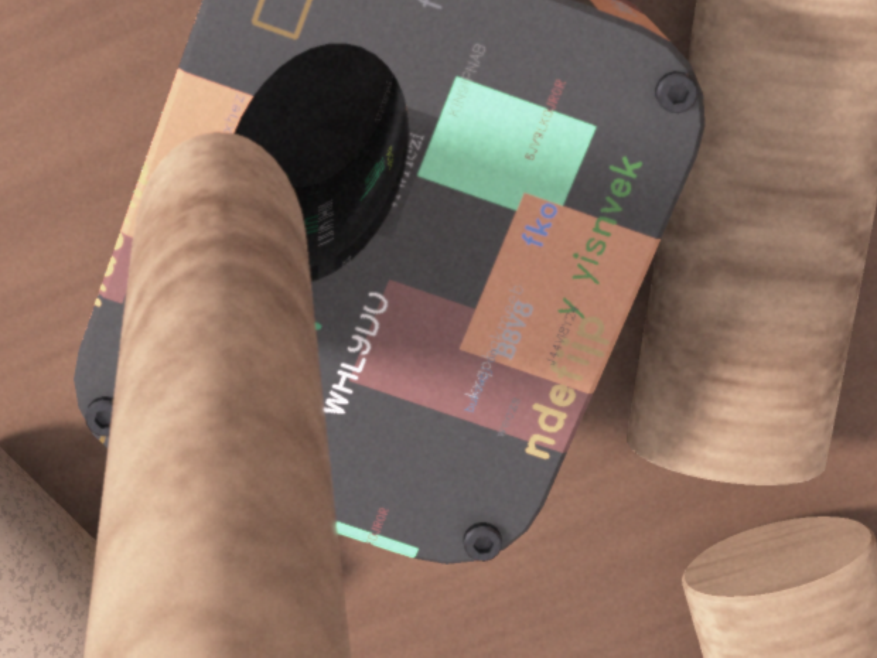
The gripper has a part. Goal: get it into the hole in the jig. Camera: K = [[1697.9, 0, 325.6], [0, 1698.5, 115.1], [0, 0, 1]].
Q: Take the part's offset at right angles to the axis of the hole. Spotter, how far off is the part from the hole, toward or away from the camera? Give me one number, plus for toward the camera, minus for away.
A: -7.4 mm
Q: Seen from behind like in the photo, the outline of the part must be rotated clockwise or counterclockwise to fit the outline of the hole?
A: clockwise
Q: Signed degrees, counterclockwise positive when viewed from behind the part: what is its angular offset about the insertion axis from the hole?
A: +21
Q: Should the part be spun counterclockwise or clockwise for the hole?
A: Clockwise
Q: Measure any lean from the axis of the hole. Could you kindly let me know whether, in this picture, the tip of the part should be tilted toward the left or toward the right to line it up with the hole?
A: The tip should be tilted toward the right.
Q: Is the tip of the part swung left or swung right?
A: It's swung left.
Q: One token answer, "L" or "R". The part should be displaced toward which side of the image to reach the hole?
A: R
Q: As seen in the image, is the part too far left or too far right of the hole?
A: Too far left
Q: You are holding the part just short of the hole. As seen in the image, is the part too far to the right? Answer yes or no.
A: No
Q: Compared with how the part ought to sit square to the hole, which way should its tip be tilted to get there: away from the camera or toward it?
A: Away from the camera
